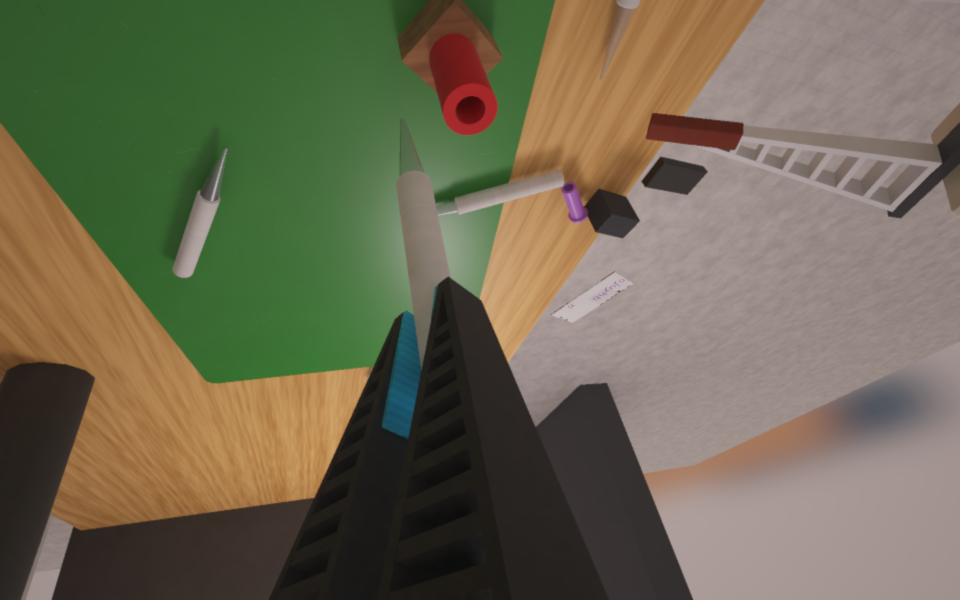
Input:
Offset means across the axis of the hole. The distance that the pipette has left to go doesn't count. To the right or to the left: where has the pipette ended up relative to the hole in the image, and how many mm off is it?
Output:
To the left, 26 mm

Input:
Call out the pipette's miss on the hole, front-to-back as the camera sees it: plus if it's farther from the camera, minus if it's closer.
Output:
-8 mm
